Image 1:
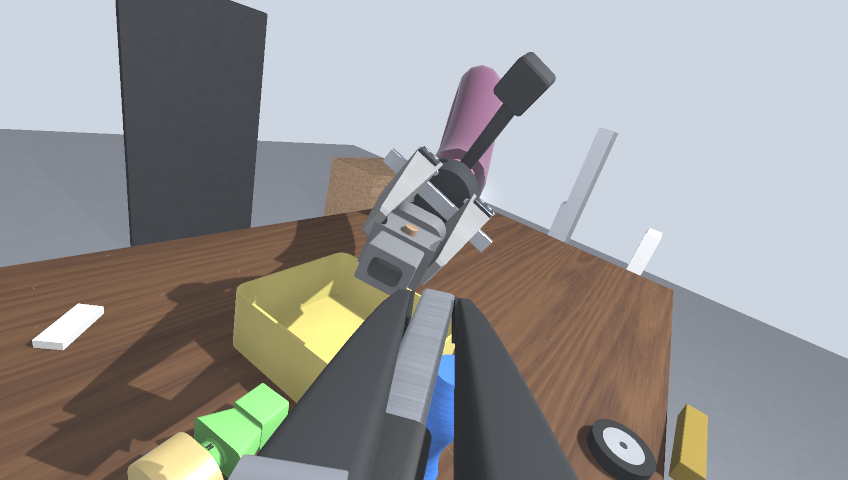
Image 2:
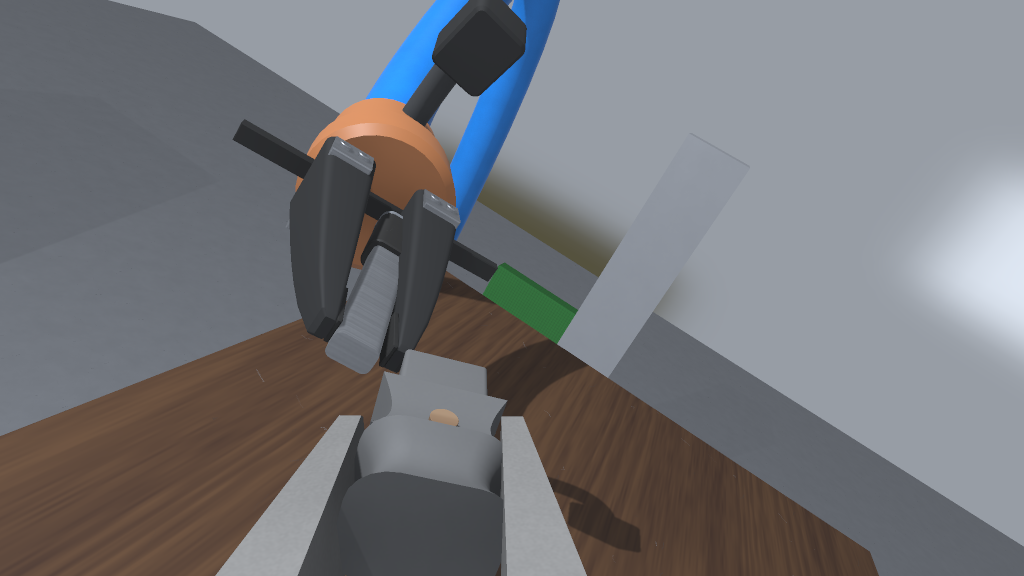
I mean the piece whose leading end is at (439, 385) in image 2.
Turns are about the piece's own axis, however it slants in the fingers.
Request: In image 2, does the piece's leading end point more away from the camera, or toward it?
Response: Away

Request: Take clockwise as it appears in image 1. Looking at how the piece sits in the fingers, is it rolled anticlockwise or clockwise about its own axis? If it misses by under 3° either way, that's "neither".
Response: Anticlockwise

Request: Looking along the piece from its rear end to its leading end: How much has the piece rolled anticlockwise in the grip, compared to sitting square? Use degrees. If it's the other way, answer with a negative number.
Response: -16
